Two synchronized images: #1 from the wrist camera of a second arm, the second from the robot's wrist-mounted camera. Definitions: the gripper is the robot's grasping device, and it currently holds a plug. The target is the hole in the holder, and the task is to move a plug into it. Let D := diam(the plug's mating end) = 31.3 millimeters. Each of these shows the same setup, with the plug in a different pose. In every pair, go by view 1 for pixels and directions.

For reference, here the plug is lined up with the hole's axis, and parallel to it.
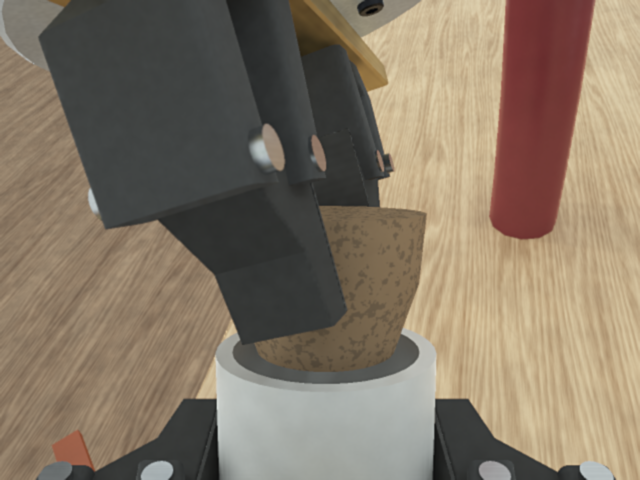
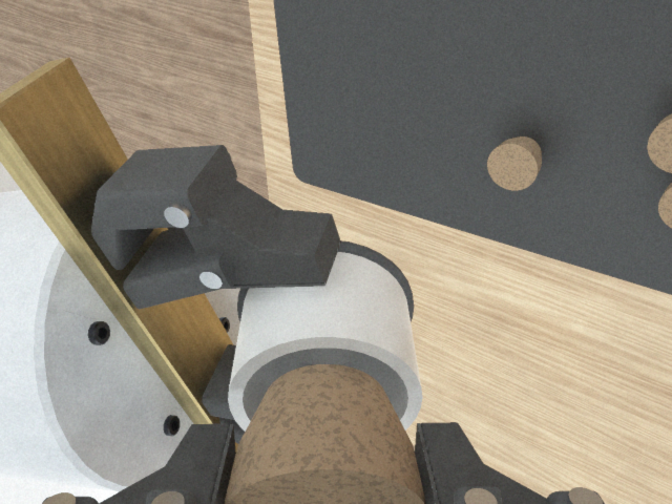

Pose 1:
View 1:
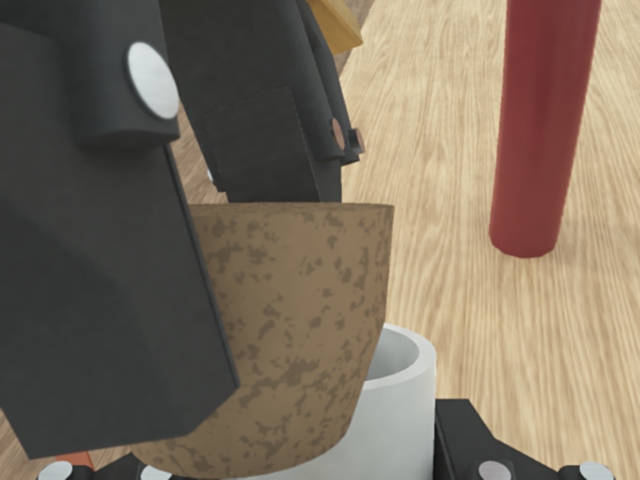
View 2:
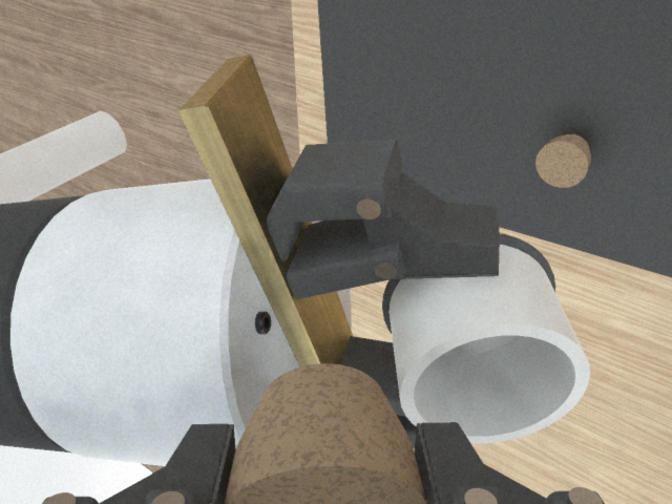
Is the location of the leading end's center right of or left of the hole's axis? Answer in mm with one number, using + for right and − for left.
-11.3
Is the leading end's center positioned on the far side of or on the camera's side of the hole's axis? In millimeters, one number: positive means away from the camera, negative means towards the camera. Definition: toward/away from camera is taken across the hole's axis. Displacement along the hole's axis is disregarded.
-32.2
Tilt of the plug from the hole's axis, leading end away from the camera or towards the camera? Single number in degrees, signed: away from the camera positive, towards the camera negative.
-2
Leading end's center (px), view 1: (242, 418)
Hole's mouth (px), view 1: (325, 346)
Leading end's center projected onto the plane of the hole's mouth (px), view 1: (243, 445)
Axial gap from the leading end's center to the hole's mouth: 3.1 mm

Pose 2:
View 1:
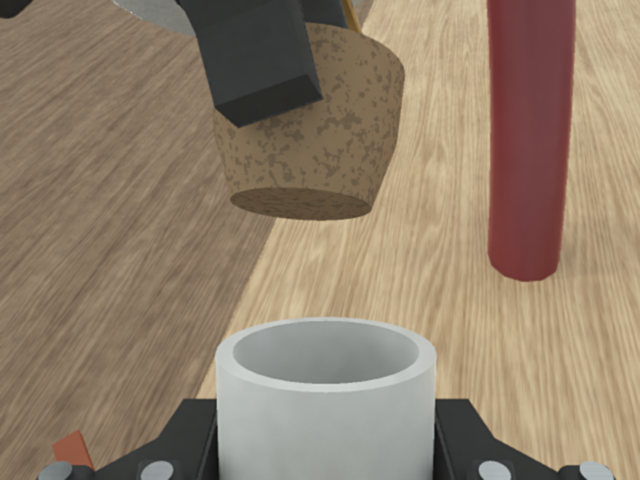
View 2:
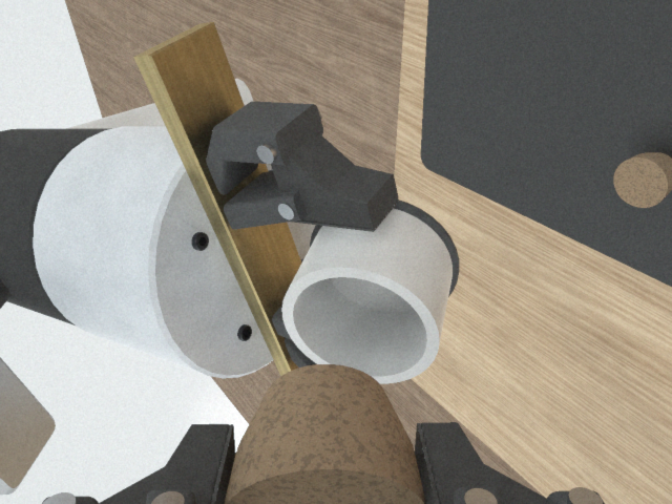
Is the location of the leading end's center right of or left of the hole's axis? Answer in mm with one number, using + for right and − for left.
-4.1
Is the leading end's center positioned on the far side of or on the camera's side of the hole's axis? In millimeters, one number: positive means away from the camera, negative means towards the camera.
0.9
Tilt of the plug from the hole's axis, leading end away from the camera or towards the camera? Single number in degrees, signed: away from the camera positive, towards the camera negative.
-17
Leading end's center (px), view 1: (301, 206)
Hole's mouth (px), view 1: (325, 346)
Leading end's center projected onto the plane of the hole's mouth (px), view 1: (302, 345)
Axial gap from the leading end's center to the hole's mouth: 24.4 mm

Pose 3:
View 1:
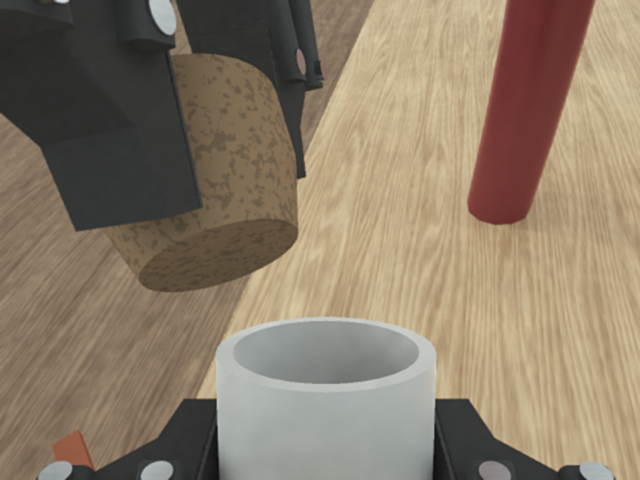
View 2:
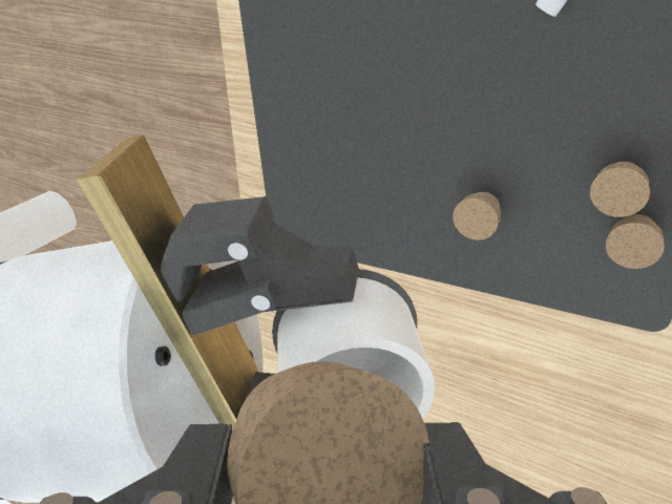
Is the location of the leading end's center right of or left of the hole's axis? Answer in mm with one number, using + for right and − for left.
-16.2
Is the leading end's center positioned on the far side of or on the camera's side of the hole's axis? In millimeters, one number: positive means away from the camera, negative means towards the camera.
-10.1
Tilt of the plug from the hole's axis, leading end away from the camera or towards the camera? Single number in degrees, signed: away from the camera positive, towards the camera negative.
-28
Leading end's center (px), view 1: (222, 258)
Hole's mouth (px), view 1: (325, 346)
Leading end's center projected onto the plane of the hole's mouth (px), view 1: (225, 372)
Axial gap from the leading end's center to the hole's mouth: 17.5 mm

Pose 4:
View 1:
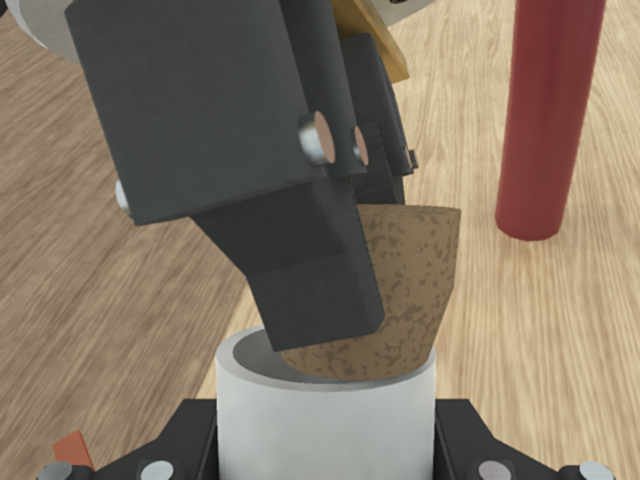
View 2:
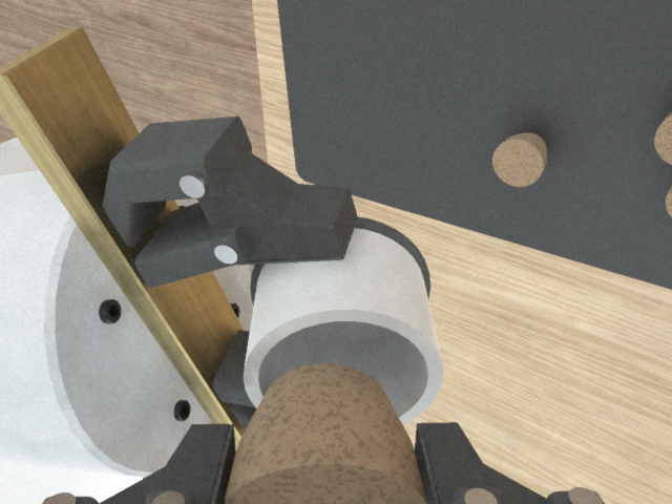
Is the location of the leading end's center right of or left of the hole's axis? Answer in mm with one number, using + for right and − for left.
4.9
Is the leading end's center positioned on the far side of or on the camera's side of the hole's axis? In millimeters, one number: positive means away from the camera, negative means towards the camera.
-4.8
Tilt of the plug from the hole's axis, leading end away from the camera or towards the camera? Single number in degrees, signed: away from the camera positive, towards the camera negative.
0
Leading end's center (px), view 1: (354, 351)
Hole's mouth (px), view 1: (325, 346)
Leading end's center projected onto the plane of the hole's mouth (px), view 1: (354, 356)
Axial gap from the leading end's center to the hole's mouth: 0.8 mm

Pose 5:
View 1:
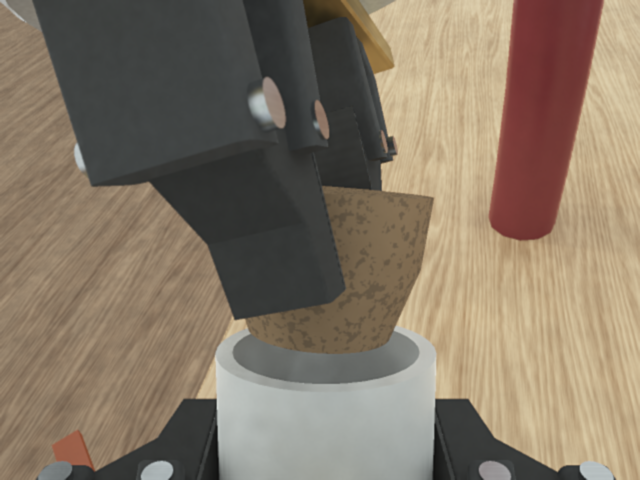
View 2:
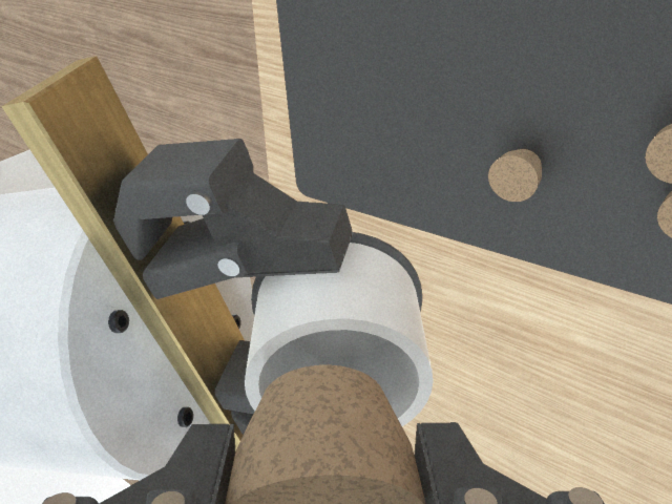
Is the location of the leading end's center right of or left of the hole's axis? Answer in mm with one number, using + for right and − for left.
-1.1
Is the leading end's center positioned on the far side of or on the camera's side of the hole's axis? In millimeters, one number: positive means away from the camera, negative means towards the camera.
-2.9
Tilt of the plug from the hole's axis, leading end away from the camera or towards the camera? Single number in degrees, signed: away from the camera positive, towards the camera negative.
0
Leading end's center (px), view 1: (319, 328)
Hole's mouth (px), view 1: (325, 346)
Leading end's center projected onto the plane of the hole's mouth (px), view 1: (319, 352)
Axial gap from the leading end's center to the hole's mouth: 4.1 mm
